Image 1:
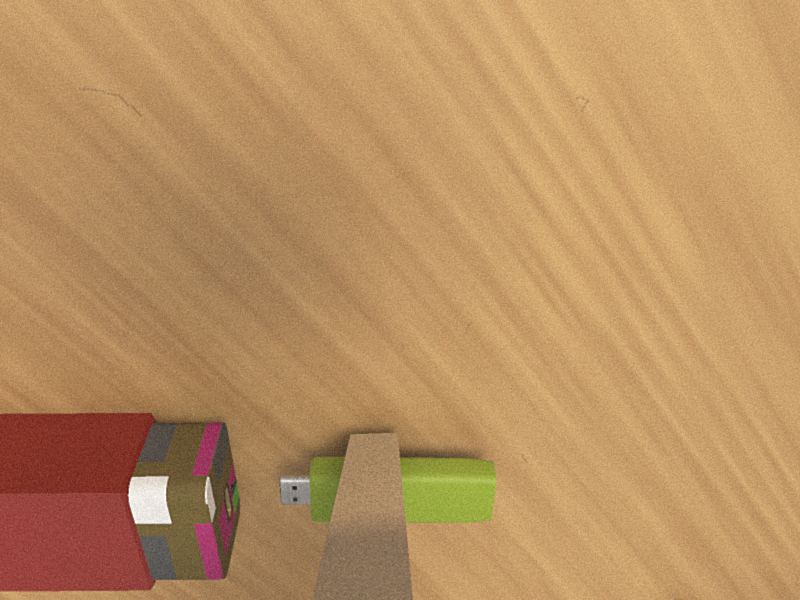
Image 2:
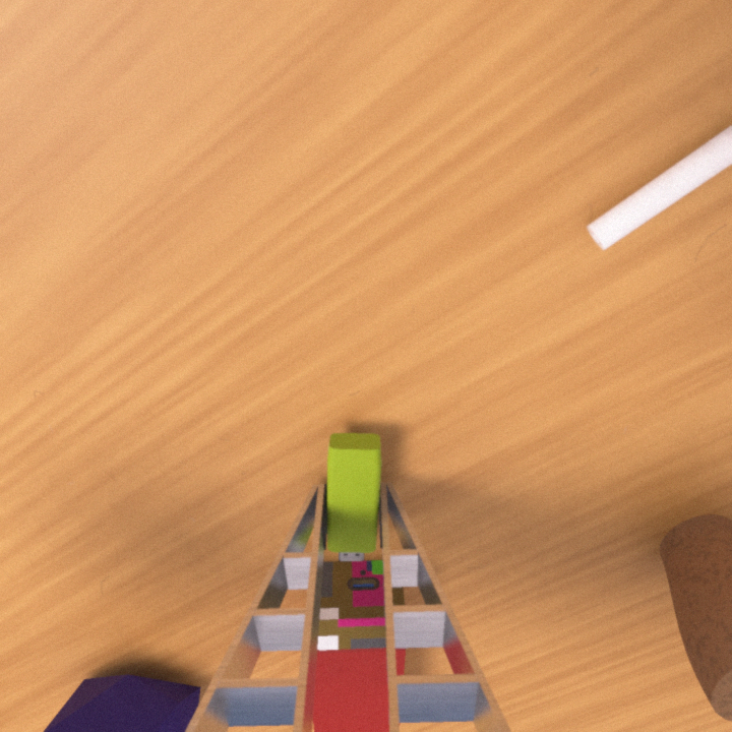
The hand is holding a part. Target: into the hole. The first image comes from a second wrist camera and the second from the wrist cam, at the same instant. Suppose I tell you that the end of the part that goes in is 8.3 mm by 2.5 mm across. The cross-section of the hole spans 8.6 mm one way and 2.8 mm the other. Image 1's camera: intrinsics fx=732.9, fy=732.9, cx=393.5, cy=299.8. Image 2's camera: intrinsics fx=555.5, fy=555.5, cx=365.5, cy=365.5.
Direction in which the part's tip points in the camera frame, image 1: [-1.00, -0.01, -0.02]
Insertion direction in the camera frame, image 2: [-0.01, 0.85, 0.53]
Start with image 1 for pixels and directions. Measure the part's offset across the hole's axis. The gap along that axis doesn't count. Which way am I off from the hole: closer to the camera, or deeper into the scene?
Closer to the camera.
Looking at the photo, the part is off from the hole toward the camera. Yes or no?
Yes
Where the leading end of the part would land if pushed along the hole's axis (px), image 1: (225, 489)
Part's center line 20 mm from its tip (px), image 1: (369, 490)
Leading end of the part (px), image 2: (351, 558)
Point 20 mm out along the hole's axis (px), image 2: (363, 542)
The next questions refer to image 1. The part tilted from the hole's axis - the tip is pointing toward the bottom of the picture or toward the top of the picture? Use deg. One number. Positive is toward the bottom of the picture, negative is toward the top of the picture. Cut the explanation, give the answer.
-1
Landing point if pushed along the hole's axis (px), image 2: (351, 583)
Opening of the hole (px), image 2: (363, 583)
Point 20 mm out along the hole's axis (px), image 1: (315, 501)
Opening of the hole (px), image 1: (228, 502)
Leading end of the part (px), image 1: (280, 489)
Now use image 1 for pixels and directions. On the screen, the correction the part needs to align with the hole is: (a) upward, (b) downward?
(b) downward
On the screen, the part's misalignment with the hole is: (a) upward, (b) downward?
(a) upward
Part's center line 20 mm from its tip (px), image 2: (352, 513)
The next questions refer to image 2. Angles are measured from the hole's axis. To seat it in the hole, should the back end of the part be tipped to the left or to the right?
left
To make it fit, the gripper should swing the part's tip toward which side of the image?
Right
